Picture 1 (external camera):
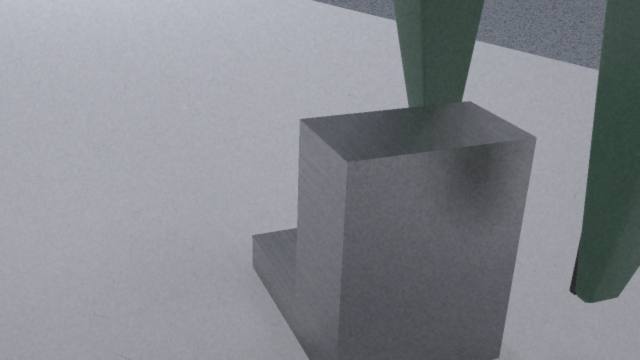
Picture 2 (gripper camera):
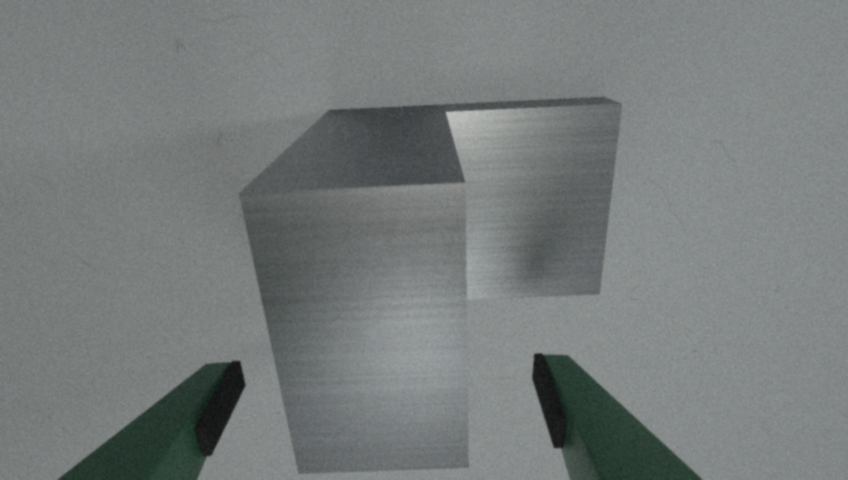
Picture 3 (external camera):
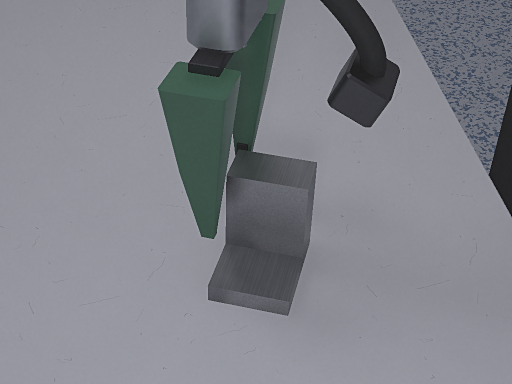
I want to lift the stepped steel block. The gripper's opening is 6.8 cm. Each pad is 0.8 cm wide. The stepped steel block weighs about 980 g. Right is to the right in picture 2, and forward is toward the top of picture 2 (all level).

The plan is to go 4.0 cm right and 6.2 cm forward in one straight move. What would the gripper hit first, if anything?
The stepped steel block
